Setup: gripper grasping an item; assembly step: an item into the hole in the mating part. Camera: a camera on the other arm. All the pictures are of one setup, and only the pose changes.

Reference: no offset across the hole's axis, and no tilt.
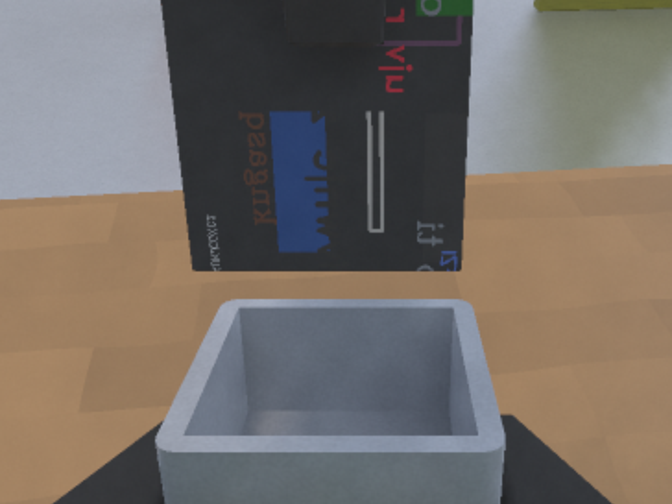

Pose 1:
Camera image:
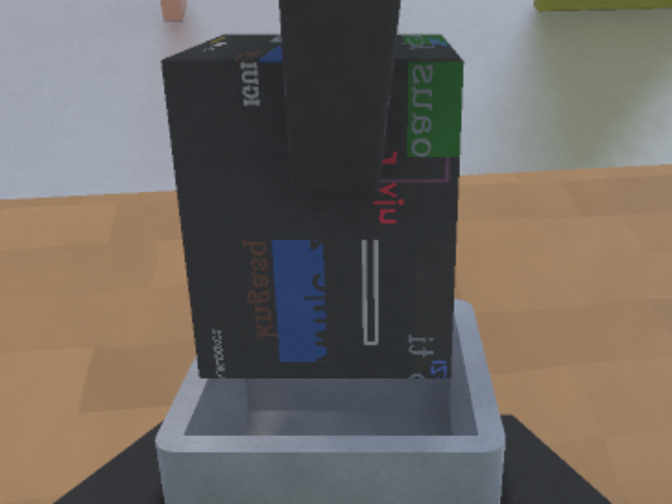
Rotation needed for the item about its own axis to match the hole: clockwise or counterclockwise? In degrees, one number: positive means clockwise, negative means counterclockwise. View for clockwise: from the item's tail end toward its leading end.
0.0

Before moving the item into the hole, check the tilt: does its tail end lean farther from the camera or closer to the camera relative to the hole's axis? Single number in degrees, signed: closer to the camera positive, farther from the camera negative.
-0.1

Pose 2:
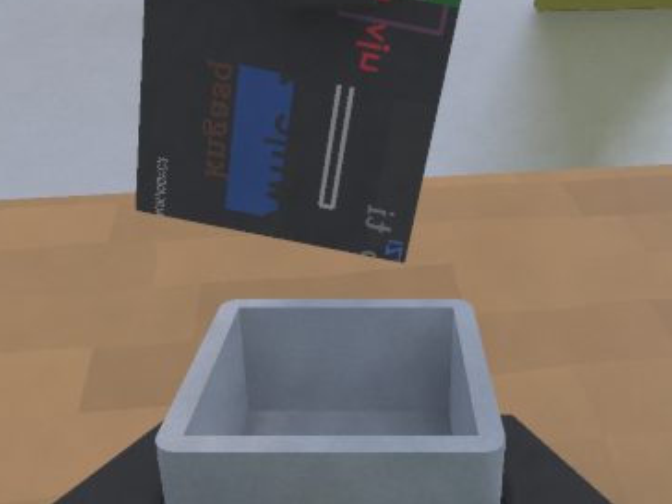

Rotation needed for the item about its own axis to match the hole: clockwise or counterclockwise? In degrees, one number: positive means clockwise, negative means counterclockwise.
-3.5

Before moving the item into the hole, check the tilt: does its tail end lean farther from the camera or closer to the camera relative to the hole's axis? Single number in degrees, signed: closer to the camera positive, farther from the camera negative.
2.3

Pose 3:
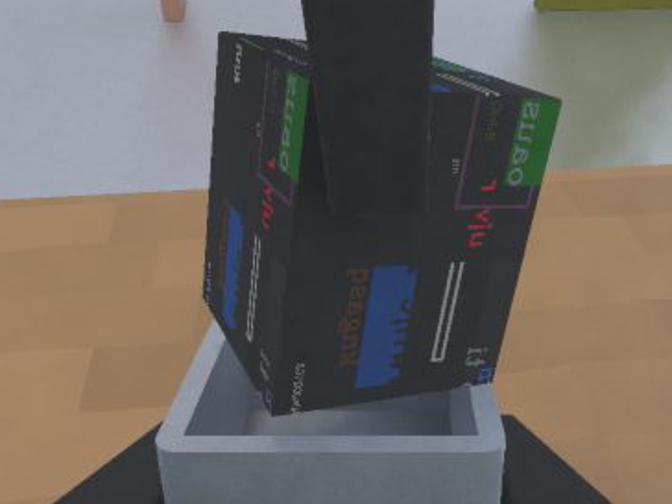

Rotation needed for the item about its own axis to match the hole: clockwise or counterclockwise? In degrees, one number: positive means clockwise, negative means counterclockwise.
27.5

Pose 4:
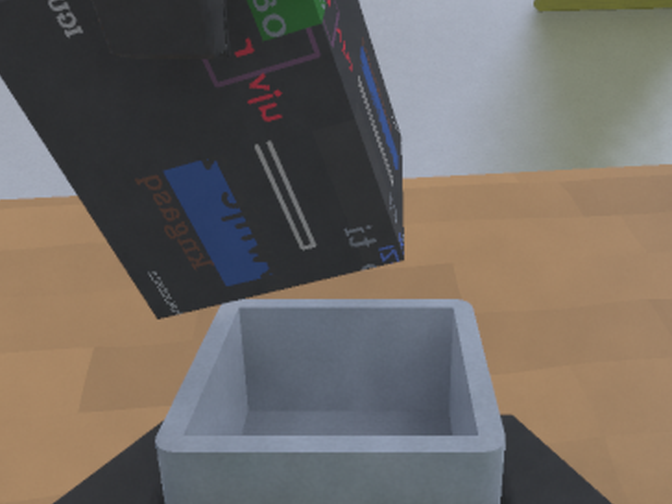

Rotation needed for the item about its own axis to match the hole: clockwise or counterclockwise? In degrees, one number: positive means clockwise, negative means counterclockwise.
-2.3

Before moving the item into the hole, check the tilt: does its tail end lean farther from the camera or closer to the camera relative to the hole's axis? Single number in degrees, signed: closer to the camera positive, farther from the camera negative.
11.8

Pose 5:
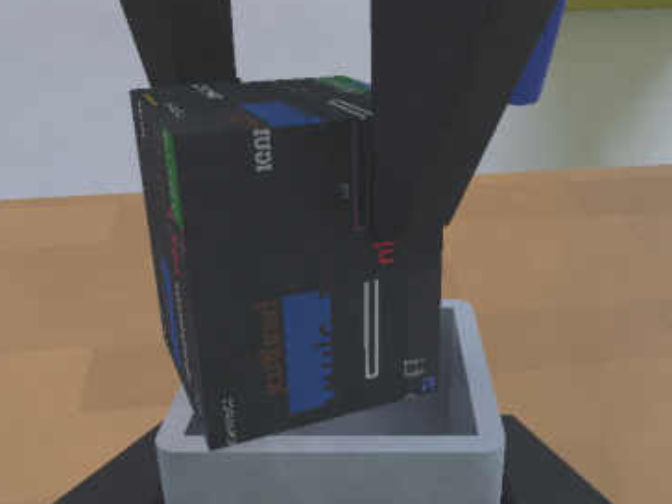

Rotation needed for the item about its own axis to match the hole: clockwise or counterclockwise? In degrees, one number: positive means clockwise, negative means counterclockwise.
25.6

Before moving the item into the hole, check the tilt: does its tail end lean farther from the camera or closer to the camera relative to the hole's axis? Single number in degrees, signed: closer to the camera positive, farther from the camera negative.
0.0

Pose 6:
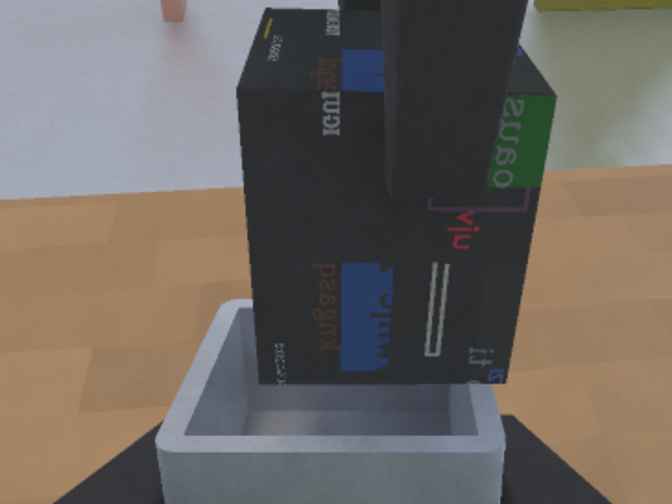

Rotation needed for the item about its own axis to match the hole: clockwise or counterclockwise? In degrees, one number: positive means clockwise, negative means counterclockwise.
3.2

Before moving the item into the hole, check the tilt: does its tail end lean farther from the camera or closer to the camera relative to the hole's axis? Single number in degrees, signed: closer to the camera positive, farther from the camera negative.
10.3

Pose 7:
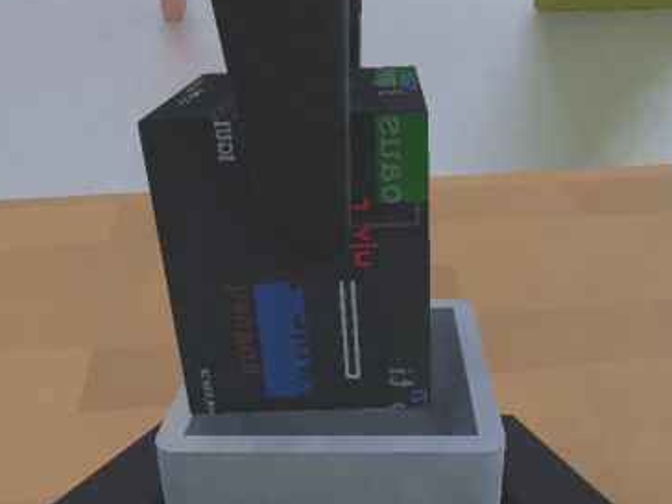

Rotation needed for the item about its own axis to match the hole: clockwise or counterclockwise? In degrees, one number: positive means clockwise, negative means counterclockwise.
0.4

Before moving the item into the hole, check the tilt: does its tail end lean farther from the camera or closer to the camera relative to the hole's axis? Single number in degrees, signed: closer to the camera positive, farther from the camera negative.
1.3
